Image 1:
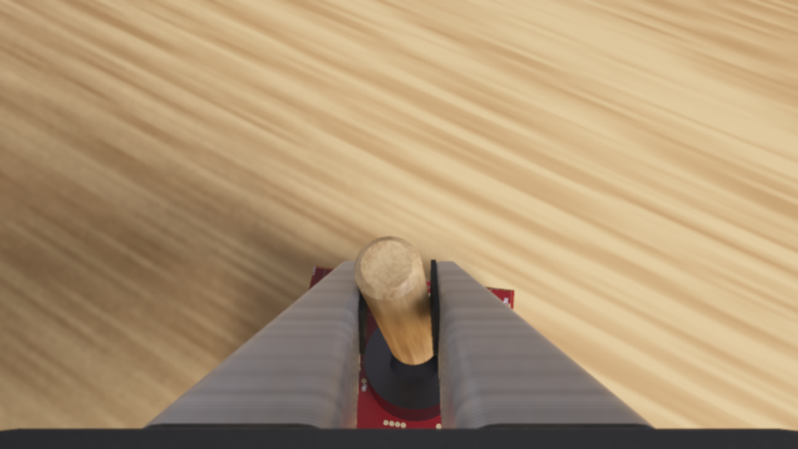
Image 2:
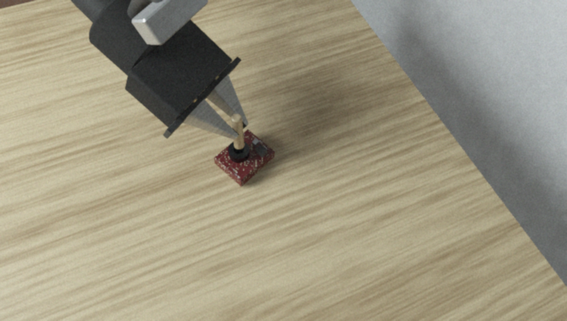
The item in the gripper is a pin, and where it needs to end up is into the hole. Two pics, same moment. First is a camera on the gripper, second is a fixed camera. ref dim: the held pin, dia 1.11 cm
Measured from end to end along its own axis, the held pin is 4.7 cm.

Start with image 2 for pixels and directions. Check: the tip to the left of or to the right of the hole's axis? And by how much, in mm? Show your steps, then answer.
Tip at (239, 145), hole at (238, 149)
Gap along the axis ≈ 8.3 mm
Pushed straight in, it lands at (239, 149)
Its miss has a component of 0.8 px to the right
Scale that way ≈ 0.91 px/mm
Offset = 0.8 / 0.91 = 0.9 mm
So: Right, 0.9 mm
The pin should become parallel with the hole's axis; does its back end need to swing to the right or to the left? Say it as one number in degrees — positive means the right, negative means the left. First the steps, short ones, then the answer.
Tip at (239, 145)
30 mm back along its center line: (237, 127)
If it were straight, that would be at (238, 130)
The difference has a component of 0.6 px to the left
At about 0.97 px/mm, that's 0.6 / 0.97 = 0.6 mm
Its back end leans asin(0.6 / 30) = 1° that way, so its tip points to the right
So: 1
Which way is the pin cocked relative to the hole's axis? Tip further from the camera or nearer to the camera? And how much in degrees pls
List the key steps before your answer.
If it were straight, the pin would be seen about 31° from end-on
It's seen about 39° from end-on
Its back end leans 39 - 31 = 8° further from the camera, so its tip points nearer to the camera
So: Nearer, 8 degrees
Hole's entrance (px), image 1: (415, 358)
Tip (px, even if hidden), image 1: (414, 341)
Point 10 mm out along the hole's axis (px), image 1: (414, 343)
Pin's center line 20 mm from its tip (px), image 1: (404, 314)
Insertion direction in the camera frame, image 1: [0.03, 0.51, 0.86]
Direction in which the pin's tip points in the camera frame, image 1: [0.12, 0.42, 0.90]
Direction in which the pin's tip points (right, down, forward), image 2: [-0.01, 0.60, 0.80]
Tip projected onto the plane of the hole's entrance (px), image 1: (414, 354)
